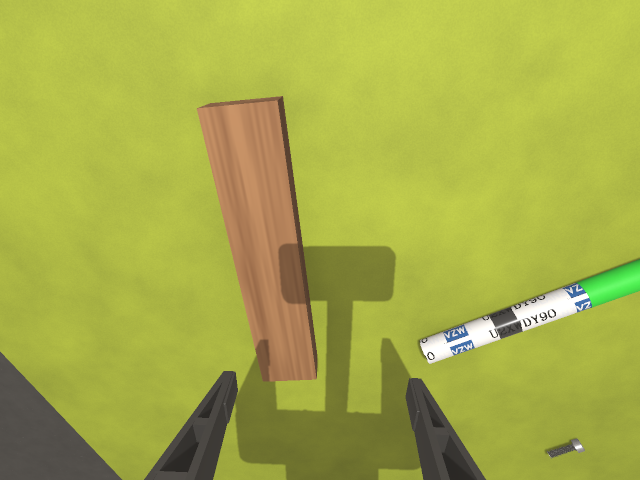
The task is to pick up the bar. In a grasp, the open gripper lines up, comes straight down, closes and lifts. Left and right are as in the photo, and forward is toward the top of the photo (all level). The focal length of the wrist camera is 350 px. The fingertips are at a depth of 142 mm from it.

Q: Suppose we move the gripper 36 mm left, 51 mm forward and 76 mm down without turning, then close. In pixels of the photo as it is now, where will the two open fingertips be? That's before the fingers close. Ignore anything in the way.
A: [193, 195] and [323, 199]

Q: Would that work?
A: Yes
